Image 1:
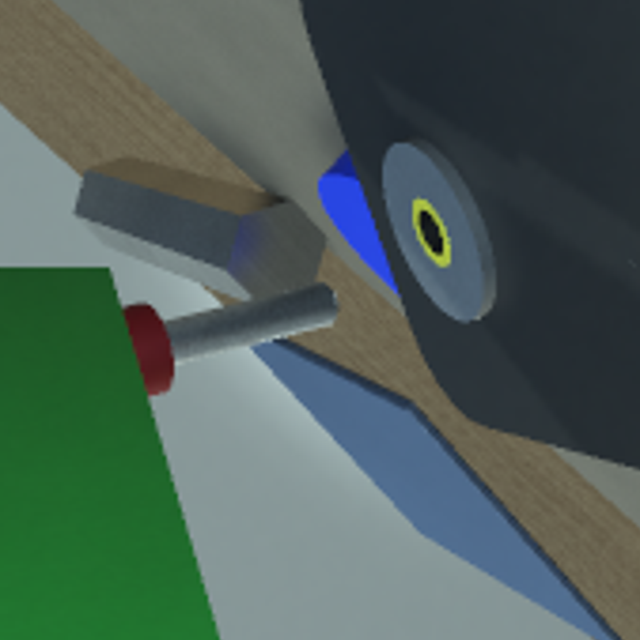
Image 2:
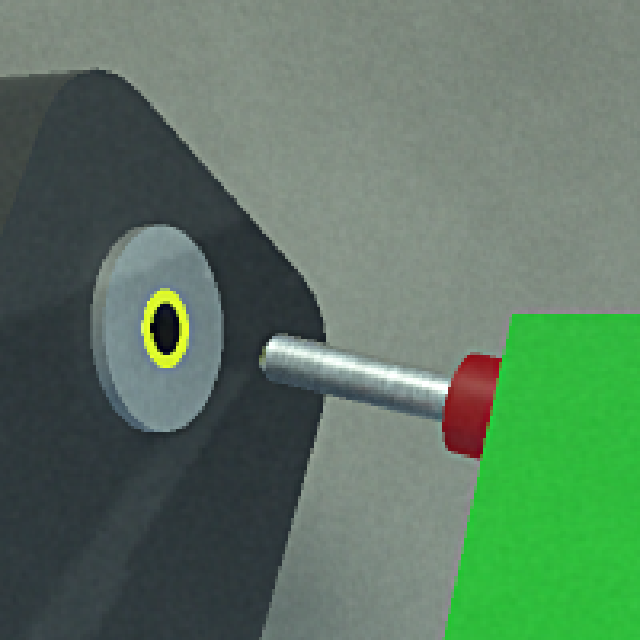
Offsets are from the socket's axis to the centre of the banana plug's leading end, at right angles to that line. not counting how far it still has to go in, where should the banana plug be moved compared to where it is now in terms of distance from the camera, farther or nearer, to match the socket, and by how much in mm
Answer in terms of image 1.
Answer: farther, 3 mm
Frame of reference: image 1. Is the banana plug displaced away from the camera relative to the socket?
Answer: No
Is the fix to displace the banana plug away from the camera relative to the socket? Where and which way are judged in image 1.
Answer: Yes
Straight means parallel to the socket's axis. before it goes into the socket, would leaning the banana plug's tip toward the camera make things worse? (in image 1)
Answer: no
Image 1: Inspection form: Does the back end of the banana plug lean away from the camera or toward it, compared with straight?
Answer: The back end leans 10.9° toward the camera.
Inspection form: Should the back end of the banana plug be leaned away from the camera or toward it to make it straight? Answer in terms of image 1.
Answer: The back end should be leaned 10.9° away from the camera.
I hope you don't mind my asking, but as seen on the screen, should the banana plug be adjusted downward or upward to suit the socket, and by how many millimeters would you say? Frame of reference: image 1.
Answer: Upward, 2 mm
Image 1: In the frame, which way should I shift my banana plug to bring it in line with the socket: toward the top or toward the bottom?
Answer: top
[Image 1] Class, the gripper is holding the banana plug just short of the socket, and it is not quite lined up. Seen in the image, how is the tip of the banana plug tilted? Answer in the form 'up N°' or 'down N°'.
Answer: down 7.3°
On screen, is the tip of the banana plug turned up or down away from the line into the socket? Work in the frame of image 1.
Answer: down
